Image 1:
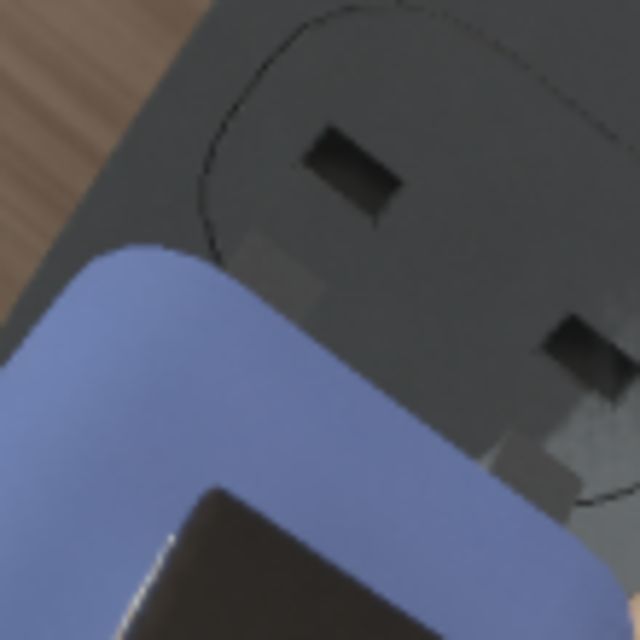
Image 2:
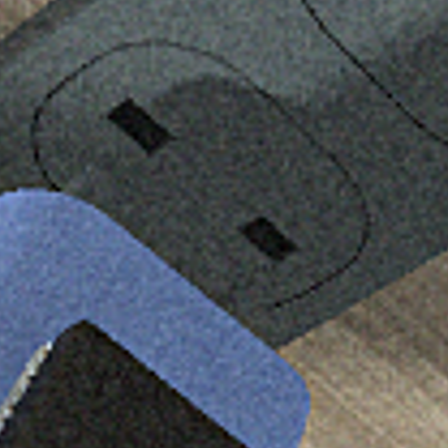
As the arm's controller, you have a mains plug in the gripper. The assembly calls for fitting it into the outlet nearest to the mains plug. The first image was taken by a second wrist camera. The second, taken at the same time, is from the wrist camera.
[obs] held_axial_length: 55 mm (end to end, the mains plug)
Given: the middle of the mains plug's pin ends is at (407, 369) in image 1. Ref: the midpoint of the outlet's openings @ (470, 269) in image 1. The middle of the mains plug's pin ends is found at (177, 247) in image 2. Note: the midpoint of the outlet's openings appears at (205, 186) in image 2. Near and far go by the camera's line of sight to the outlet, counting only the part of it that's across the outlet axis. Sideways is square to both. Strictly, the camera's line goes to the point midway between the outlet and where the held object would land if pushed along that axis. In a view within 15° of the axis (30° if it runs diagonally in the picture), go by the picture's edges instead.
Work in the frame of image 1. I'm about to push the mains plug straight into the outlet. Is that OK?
Yes. It's lined up and straight, so slide it straight in.
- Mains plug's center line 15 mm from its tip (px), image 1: (329, 503)
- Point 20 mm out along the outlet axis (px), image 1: (373, 432)
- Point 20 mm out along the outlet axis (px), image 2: (159, 283)
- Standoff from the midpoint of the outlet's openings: 13 mm
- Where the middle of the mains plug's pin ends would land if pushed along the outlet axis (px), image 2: (205, 187)
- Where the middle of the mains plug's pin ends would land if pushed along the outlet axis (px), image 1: (469, 268)
